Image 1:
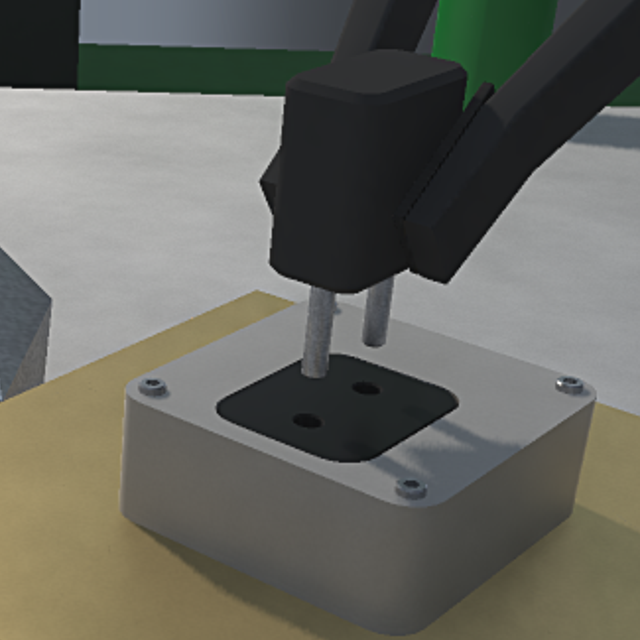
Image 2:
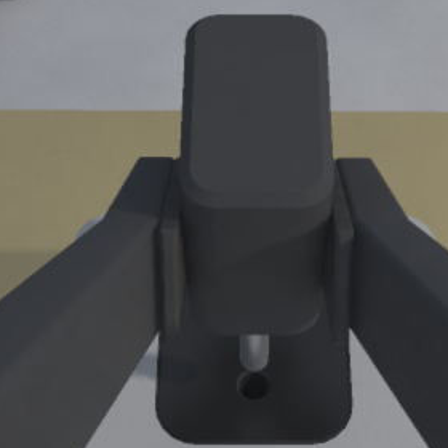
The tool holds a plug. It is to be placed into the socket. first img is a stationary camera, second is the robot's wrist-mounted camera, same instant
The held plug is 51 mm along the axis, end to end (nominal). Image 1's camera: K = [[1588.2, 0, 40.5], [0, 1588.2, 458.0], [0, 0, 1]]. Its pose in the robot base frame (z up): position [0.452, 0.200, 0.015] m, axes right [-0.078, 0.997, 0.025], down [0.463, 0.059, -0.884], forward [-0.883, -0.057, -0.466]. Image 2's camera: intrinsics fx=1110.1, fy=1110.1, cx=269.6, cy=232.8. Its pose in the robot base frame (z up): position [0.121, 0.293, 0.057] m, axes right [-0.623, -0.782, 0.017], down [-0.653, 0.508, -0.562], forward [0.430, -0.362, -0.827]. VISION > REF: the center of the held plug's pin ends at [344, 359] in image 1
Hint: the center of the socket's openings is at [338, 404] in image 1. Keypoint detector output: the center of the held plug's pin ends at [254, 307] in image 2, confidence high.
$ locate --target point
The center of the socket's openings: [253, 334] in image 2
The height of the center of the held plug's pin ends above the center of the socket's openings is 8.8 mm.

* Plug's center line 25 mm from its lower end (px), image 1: [360, 224]
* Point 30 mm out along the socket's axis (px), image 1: [358, 245]
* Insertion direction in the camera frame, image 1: [-0.03, 0.88, 0.47]
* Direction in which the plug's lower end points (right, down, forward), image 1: [-0.02, 0.88, 0.47]
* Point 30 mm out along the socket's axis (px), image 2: [254, 234]
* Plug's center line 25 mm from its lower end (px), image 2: [255, 218]
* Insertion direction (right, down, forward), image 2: [-0.02, 0.56, 0.83]
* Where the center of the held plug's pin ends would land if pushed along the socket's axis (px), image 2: [253, 334]
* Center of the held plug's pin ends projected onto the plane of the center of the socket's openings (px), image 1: [338, 404]
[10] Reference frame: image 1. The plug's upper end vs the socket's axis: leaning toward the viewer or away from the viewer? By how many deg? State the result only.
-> 0°
